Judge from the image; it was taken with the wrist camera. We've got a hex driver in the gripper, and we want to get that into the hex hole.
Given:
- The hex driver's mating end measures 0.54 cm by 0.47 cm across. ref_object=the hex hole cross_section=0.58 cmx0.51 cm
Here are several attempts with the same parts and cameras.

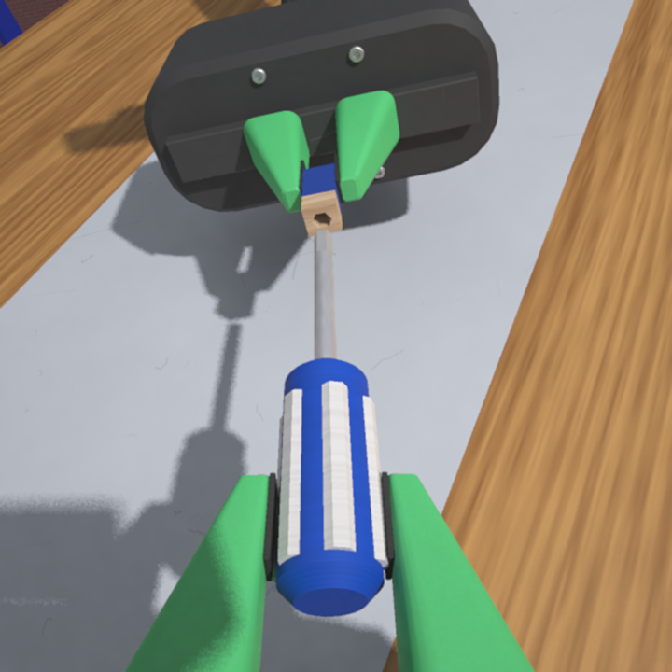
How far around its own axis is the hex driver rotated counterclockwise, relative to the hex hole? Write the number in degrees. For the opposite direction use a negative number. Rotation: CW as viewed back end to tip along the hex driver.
-1

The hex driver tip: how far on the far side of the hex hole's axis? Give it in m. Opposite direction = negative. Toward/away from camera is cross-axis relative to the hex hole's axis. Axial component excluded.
0.002

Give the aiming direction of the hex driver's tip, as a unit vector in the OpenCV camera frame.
[-0.04, -0.71, 0.70]

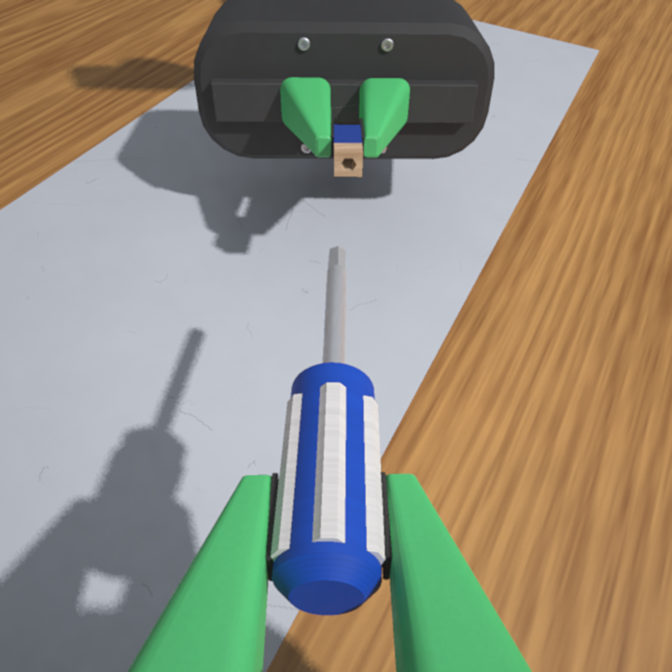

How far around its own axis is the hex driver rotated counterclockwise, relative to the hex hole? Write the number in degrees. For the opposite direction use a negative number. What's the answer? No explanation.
21

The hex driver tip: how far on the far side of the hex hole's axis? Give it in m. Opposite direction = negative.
0.002

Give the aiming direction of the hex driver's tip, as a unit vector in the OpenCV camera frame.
[0.01, -0.65, 0.76]

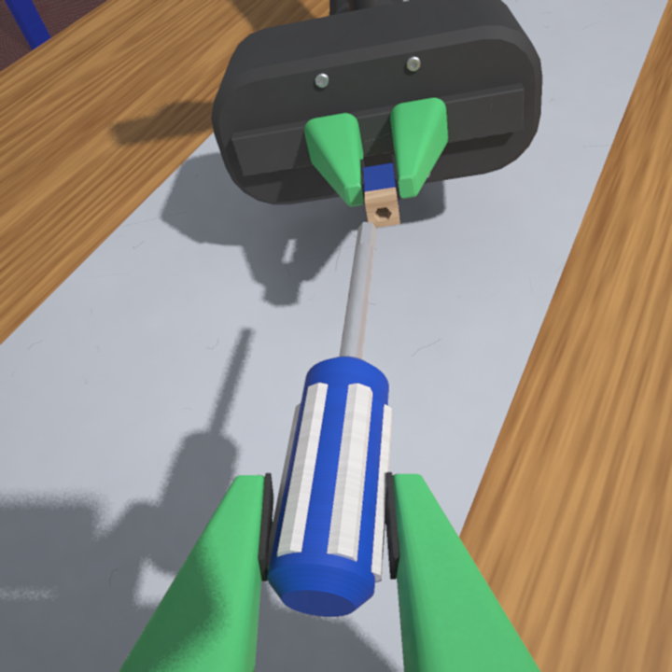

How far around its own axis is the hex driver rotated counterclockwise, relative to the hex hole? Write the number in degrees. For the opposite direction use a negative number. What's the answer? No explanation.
-11

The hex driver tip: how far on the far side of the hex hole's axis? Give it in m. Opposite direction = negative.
-0.009

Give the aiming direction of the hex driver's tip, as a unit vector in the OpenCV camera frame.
[0.11, -0.73, 0.67]
